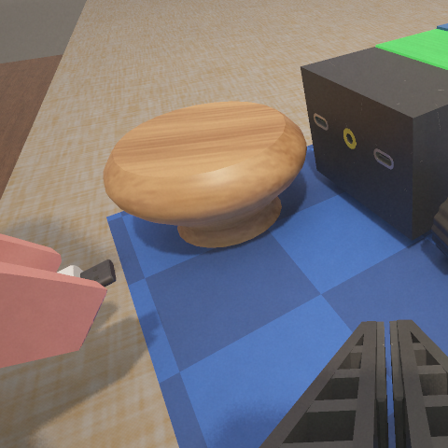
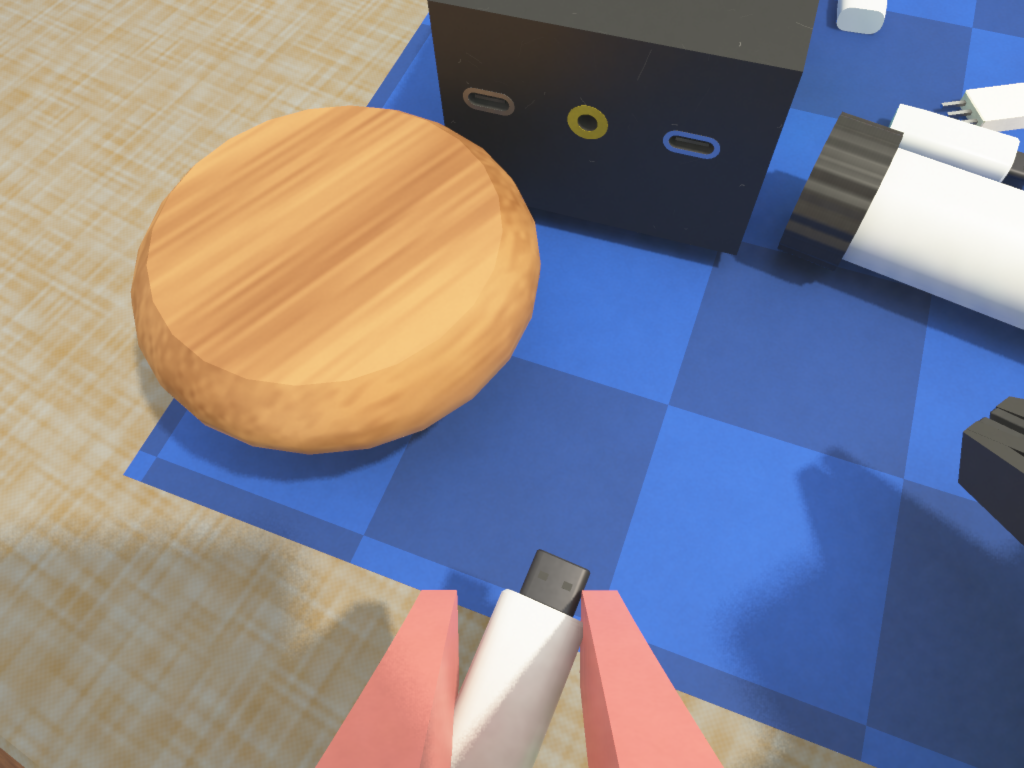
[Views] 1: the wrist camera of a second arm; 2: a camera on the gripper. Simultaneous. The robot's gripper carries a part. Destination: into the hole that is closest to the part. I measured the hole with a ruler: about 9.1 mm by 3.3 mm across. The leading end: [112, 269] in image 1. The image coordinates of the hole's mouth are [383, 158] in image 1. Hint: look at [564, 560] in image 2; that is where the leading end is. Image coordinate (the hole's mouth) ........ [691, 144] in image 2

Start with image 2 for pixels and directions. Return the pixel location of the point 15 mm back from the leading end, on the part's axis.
[522, 661]
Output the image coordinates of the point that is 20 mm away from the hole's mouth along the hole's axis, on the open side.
[668, 219]
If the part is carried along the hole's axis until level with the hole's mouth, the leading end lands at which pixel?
[694, 134]
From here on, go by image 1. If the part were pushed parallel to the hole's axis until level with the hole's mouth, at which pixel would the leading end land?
[383, 152]
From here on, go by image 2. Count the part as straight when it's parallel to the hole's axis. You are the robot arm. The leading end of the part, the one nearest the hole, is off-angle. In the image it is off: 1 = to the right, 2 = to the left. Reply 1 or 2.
1
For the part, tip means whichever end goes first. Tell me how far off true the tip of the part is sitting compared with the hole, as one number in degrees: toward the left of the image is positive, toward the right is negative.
-5.1°
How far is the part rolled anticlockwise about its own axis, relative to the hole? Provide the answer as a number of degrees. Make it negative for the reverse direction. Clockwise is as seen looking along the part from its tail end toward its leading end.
-0.2
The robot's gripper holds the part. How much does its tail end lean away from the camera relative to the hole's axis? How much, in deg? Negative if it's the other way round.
9.5
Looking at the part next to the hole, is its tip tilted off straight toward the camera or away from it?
Its tip is tilted off toward the camera.
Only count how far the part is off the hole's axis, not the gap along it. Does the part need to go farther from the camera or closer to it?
Farther from the camera, by 2.7 mm.
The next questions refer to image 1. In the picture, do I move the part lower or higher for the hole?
Move it lower in the picture.
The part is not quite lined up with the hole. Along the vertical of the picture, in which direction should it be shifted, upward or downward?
Downward
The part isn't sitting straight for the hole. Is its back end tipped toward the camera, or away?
Away
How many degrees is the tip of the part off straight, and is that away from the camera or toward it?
9.9°, toward the camera
